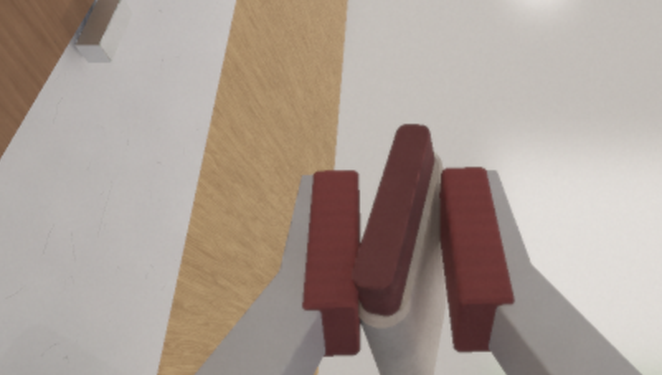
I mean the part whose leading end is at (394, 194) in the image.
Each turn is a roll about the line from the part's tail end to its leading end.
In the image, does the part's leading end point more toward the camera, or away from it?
toward
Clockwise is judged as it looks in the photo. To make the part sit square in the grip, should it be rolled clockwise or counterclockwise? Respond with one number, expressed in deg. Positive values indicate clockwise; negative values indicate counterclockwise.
-17.0
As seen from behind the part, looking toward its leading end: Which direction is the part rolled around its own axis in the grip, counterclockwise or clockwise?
counterclockwise
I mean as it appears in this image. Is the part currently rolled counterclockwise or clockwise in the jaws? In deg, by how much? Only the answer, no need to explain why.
clockwise, 17.0°
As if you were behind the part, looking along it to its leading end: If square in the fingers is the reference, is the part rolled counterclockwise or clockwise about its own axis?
counterclockwise
